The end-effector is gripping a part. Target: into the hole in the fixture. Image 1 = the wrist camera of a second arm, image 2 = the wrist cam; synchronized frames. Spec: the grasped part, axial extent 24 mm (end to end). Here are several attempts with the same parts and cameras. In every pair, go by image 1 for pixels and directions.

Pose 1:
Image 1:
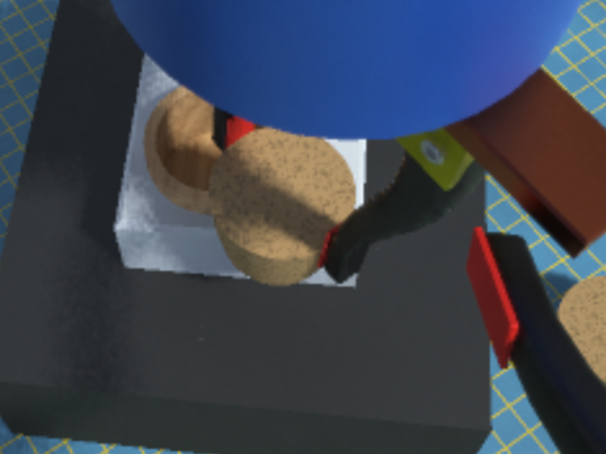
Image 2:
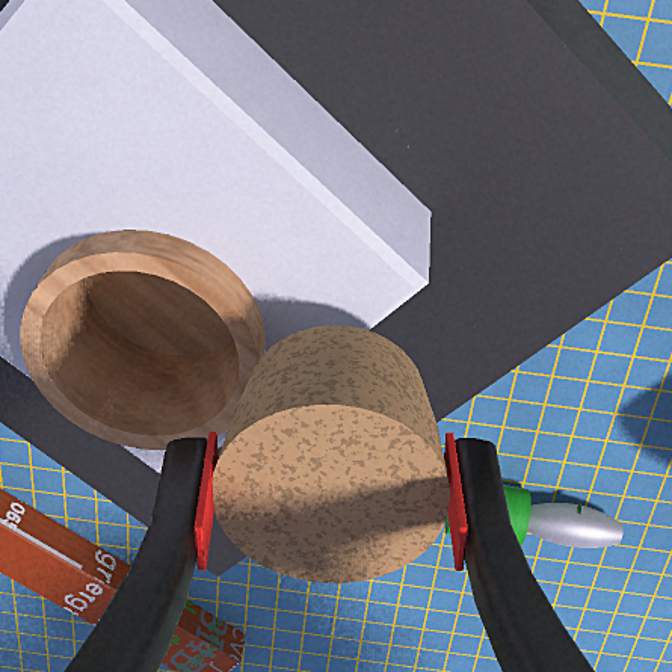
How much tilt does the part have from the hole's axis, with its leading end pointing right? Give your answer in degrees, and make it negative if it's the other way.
-2
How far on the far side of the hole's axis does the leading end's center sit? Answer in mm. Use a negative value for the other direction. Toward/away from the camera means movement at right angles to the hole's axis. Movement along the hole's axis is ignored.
-28
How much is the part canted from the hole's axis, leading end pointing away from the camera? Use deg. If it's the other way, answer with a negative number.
2
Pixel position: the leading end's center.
[277, 232]
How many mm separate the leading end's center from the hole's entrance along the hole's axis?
1 mm

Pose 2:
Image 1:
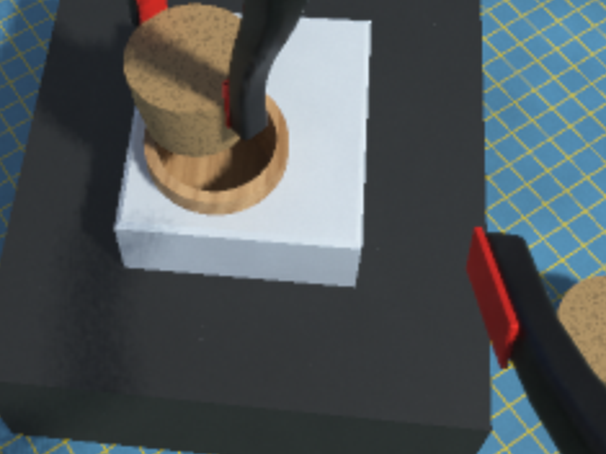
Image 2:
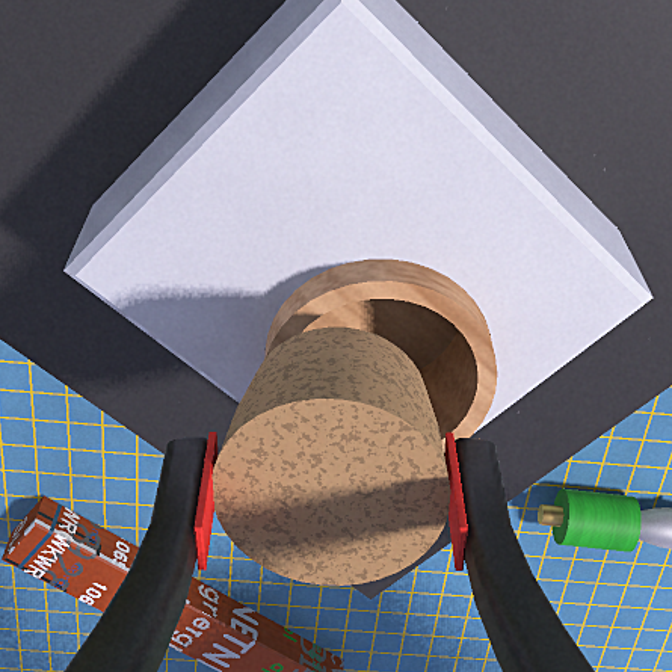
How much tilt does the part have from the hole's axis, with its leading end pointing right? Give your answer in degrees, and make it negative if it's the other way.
0
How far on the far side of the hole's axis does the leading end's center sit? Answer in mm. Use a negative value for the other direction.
5
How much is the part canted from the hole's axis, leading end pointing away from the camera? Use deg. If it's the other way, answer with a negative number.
-3
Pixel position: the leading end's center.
[198, 112]
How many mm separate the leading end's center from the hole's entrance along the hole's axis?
5 mm

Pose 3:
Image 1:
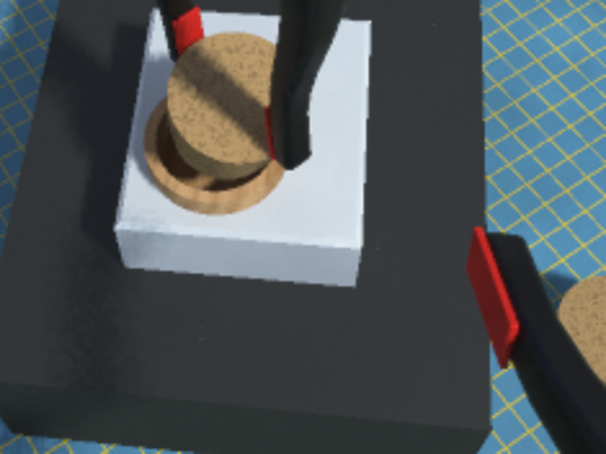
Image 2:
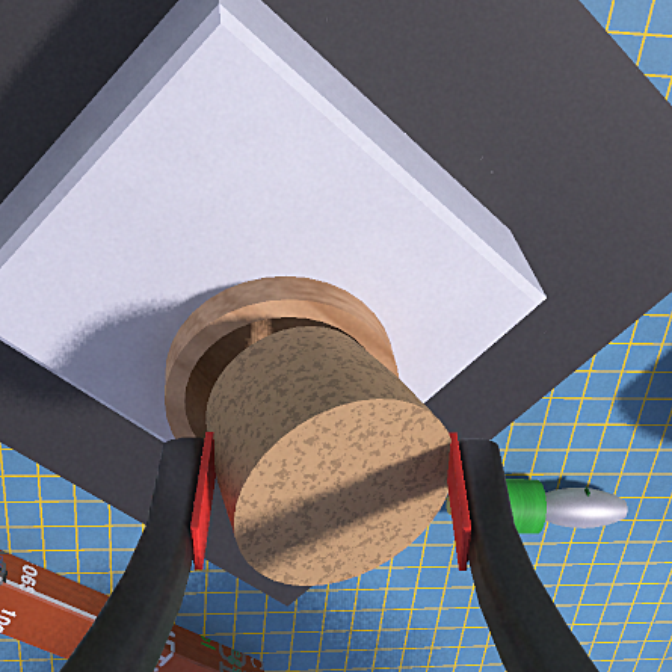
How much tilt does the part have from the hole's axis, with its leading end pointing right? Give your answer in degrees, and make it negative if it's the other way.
-8
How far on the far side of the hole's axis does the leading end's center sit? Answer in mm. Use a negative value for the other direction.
1
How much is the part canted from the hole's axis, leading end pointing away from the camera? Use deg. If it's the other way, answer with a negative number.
13
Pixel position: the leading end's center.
[225, 127]
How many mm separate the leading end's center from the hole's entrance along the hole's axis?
4 mm

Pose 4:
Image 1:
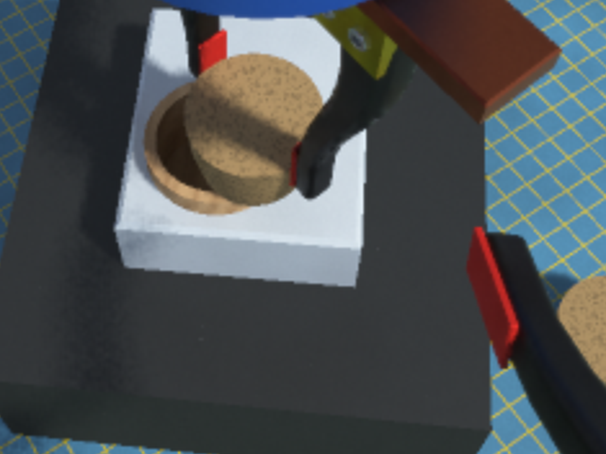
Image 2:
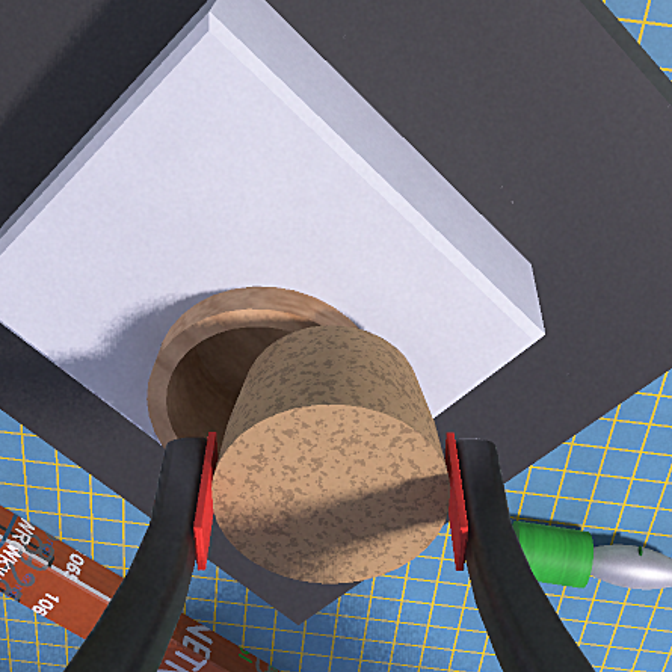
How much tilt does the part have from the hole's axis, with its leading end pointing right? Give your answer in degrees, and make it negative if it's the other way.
-1
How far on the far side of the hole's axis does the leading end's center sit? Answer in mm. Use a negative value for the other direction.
-7
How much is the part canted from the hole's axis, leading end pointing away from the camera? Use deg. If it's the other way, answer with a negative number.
4
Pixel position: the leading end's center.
[253, 156]
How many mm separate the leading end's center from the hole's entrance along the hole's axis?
1 mm

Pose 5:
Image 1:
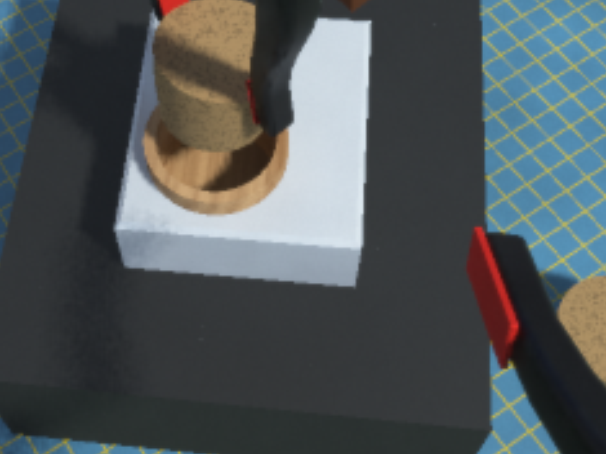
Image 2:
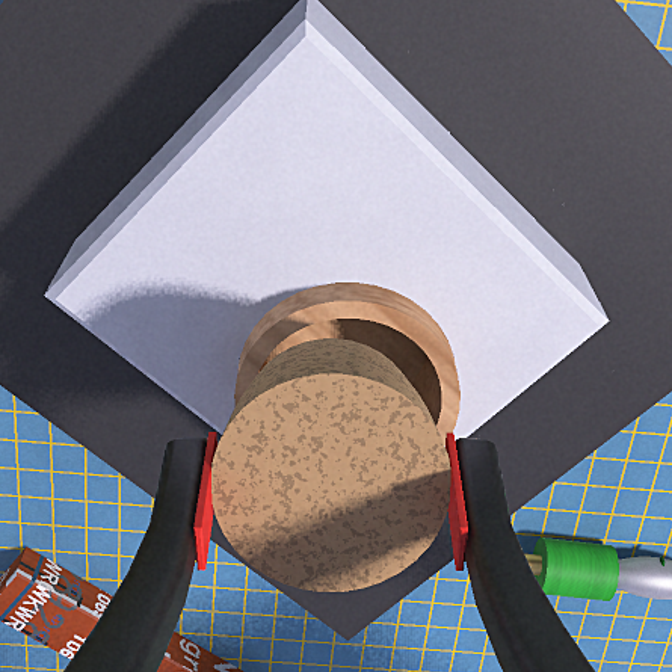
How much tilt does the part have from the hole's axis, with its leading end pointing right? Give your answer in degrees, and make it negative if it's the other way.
-8
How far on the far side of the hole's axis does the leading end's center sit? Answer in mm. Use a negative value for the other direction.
4
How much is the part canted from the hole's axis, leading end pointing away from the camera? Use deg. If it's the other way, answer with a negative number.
-5
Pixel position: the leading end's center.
[213, 107]
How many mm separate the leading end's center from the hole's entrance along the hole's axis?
9 mm

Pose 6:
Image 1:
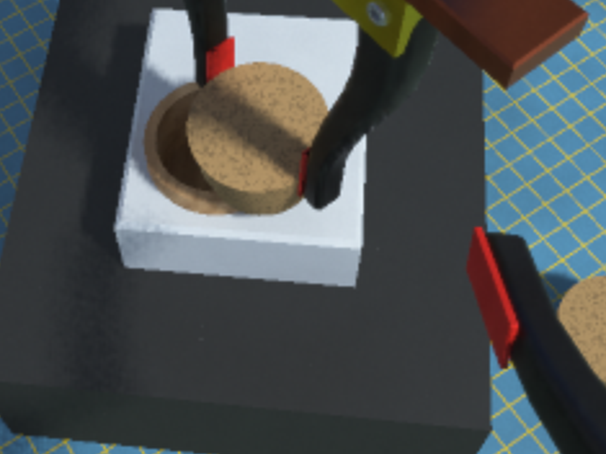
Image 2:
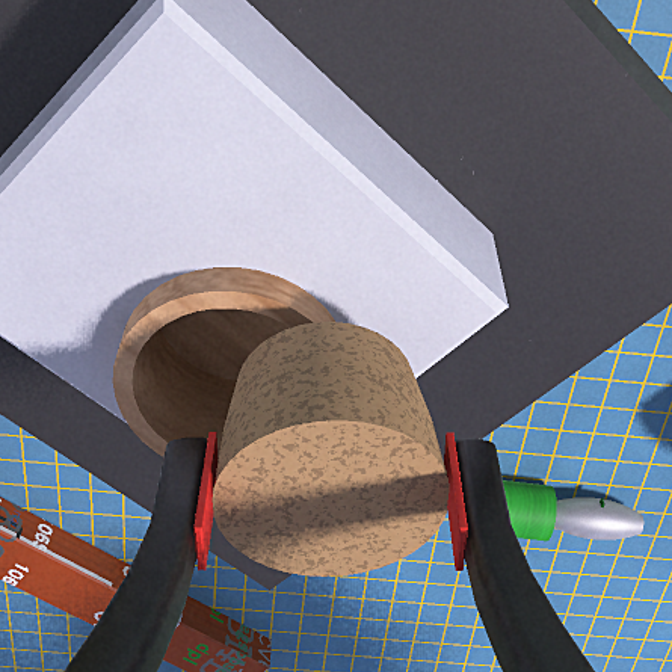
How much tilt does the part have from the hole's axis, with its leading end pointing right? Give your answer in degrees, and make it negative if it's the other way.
3
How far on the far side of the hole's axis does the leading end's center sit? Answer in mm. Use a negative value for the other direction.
-11
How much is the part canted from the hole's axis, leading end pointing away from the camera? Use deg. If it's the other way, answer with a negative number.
6
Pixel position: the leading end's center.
[262, 164]
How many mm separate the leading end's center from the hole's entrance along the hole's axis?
4 mm
